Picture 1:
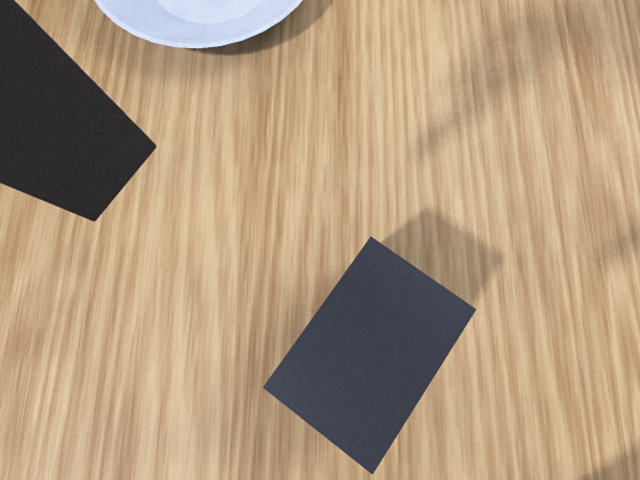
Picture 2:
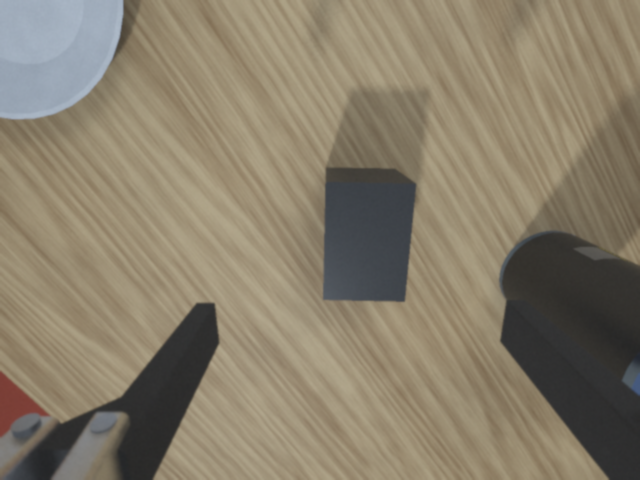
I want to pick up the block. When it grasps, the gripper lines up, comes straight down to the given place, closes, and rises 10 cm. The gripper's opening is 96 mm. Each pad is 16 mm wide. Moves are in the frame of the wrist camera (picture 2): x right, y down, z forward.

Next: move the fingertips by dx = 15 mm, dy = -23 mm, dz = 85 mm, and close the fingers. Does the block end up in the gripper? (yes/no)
yes

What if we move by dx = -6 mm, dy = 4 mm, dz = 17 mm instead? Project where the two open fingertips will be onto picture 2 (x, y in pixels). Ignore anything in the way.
(213, 323) and (464, 321)

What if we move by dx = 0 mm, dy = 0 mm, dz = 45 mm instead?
(244, 301) and (453, 299)

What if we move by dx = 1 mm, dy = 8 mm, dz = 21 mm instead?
(234, 332) and (479, 331)

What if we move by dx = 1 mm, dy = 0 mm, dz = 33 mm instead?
(242, 306) and (468, 304)

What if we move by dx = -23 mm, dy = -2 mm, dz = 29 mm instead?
(181, 303) and (412, 301)

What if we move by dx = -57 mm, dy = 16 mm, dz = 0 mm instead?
(51, 369) and (333, 368)
